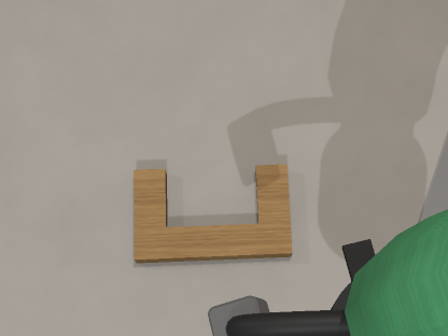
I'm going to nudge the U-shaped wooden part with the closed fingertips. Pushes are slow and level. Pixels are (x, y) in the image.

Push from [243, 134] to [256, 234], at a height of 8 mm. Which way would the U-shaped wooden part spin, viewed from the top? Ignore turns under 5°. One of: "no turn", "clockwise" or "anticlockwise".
clockwise
